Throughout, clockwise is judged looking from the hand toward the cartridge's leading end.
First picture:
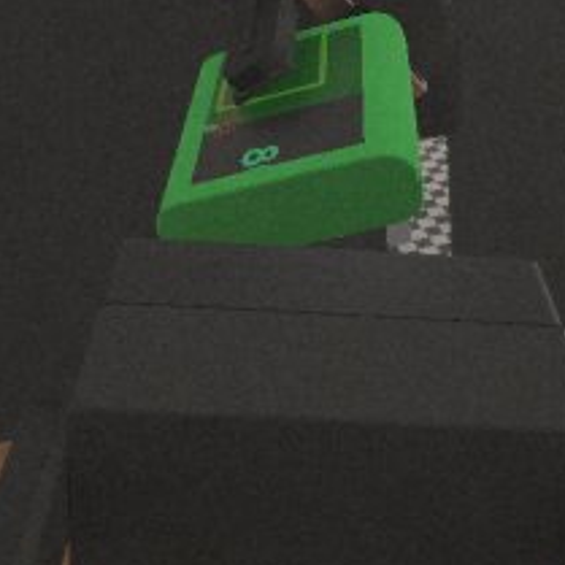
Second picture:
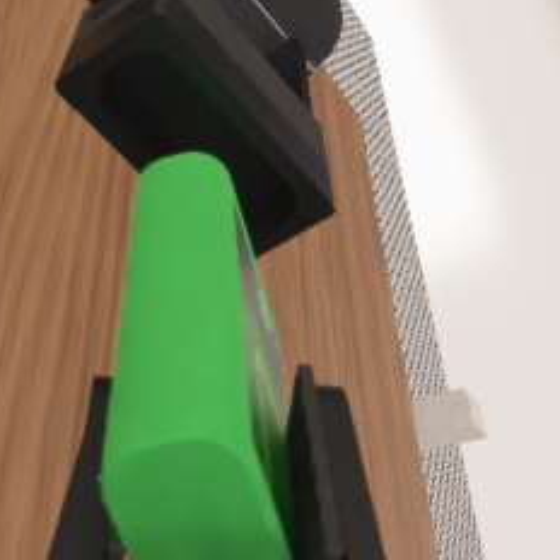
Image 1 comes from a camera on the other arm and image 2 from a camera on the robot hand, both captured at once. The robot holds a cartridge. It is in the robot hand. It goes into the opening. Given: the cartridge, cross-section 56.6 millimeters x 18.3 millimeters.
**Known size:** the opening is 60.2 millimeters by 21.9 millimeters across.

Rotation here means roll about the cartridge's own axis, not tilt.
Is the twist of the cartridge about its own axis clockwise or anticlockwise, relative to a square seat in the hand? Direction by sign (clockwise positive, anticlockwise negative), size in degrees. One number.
-21
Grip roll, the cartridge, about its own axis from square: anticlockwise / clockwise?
Anticlockwise
